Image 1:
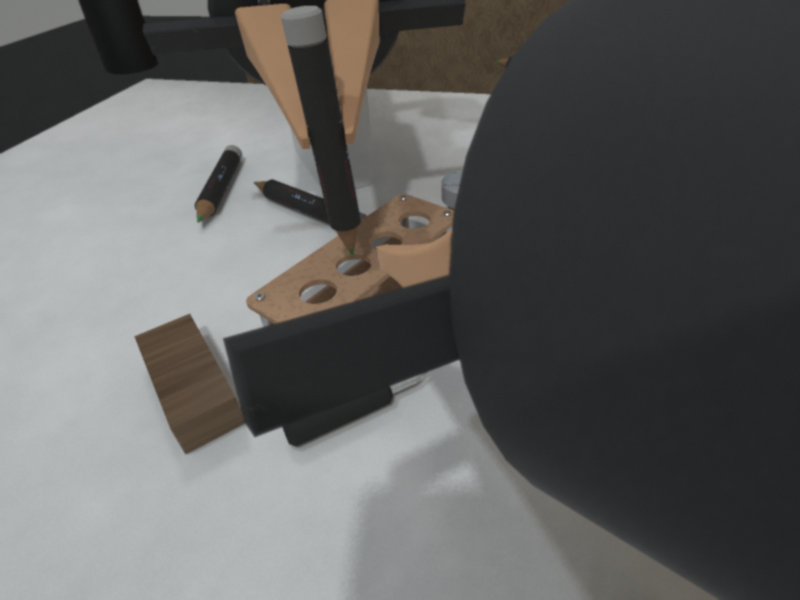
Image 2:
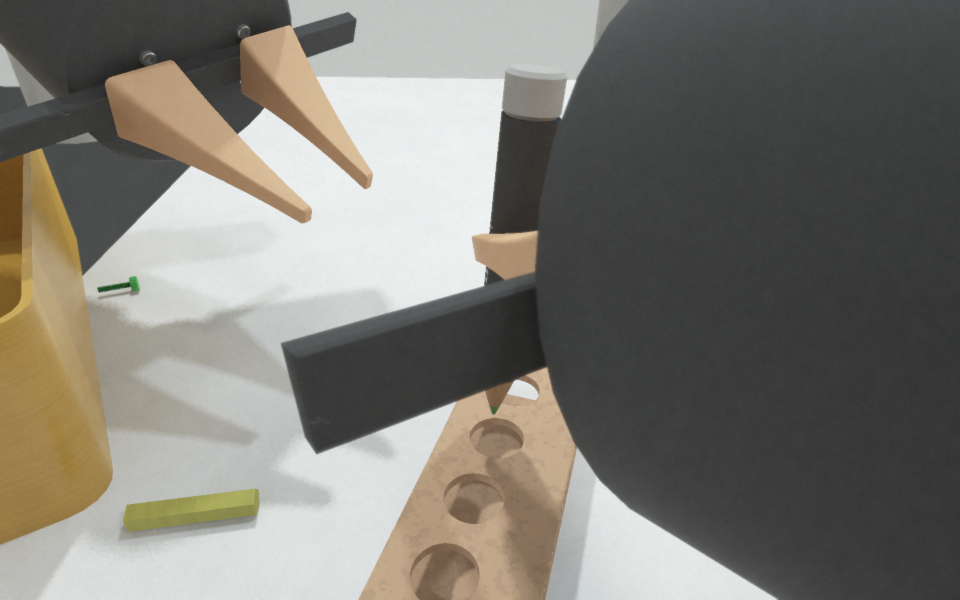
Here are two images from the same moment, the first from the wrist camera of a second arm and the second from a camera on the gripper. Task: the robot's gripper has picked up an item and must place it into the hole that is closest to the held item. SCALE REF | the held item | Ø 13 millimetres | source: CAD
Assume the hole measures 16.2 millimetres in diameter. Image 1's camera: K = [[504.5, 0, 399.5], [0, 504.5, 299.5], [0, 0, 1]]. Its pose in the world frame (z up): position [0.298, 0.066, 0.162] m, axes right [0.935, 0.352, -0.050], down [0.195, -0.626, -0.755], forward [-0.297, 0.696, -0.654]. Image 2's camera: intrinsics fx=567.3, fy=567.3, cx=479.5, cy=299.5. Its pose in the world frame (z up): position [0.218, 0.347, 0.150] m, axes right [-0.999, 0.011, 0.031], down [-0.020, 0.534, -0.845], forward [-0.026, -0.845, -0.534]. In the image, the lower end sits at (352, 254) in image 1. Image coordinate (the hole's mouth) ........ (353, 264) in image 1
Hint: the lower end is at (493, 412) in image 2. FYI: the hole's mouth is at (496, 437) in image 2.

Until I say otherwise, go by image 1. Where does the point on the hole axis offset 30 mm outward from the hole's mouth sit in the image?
(345, 206)
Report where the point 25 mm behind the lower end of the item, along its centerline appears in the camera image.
(341, 204)
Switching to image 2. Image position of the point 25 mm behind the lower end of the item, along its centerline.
(502, 343)
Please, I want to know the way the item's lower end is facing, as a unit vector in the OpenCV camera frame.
[-0.08, 0.86, 0.51]
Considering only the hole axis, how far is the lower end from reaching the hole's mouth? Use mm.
7.6 mm
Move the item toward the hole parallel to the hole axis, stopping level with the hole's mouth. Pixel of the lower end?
(492, 431)
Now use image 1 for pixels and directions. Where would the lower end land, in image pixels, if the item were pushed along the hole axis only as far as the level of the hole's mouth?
(354, 268)
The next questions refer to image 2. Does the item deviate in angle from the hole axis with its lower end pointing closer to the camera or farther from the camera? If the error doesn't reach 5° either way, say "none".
none
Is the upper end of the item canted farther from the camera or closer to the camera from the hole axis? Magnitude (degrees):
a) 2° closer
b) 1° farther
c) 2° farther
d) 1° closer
c
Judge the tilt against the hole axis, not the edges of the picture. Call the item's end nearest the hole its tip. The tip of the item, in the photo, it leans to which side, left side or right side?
left
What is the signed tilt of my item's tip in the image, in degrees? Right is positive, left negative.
-3°
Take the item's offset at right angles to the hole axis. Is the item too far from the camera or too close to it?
Too far from the camera, by 2.2 mm.
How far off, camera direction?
2.2 mm too far from the camera.
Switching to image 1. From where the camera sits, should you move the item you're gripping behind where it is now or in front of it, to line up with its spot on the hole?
Behind
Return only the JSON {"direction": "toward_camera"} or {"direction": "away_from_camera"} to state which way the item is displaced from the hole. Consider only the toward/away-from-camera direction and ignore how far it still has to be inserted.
{"direction": "toward_camera"}
